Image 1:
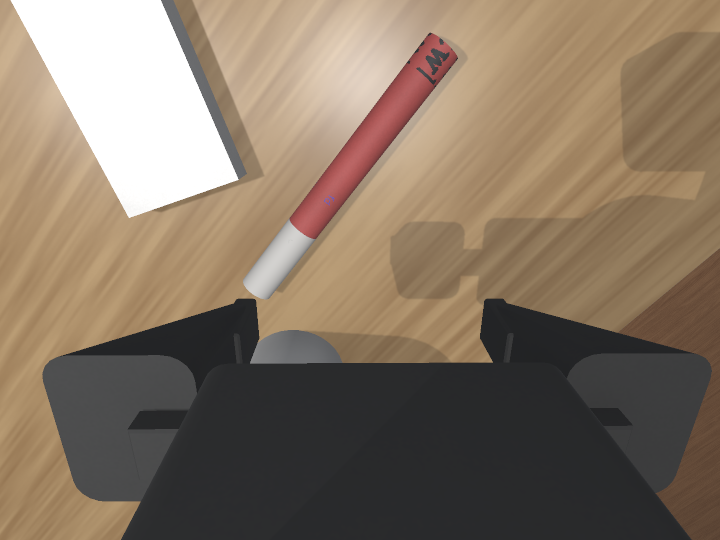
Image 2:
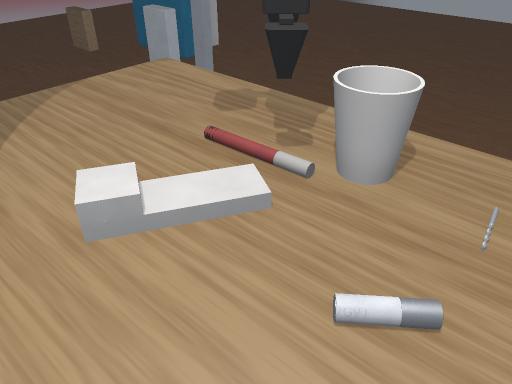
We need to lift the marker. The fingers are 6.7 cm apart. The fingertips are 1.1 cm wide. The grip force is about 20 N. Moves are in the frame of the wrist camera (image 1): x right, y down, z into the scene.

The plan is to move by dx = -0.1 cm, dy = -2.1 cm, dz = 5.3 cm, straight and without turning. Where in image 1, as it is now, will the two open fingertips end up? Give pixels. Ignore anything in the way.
(285, 255) and (443, 255)

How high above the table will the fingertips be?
3.8 cm

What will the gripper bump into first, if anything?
Nothing
